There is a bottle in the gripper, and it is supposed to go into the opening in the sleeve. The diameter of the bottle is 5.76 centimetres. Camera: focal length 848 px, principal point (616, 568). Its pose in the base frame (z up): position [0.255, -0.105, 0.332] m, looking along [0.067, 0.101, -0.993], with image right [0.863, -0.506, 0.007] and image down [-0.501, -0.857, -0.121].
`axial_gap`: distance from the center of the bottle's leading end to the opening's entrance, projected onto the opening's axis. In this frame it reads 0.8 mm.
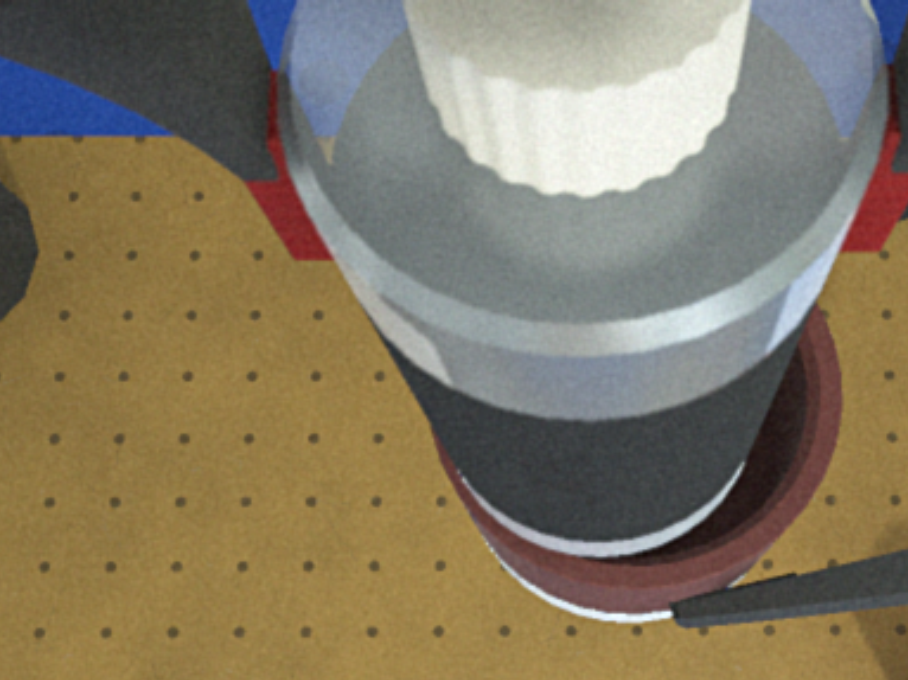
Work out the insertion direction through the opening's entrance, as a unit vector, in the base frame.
[-0.05, -0.06, -1.00]
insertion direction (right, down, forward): [-0.02, 0.19, 0.98]
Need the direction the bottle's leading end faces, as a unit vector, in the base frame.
[-0.04, -0.08, -1.00]
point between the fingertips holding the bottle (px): (588, 226)
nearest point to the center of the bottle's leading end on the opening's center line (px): (636, 382)
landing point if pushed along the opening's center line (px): (600, 411)
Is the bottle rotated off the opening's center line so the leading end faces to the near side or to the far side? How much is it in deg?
near side, 0.8°
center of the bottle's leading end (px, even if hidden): (600, 409)
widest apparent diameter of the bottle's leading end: 284 px
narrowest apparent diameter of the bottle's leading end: 265 px
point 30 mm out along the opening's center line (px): (643, 306)
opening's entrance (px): (635, 384)
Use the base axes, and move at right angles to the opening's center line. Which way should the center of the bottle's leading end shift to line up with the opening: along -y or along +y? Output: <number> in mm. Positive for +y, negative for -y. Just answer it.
1
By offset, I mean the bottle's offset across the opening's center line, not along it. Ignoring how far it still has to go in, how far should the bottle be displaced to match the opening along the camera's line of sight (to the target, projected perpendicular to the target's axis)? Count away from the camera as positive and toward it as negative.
+6 mm
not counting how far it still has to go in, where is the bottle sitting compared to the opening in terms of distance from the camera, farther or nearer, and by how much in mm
nearer, 6 mm
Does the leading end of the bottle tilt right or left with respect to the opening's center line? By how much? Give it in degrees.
right, 1.2°
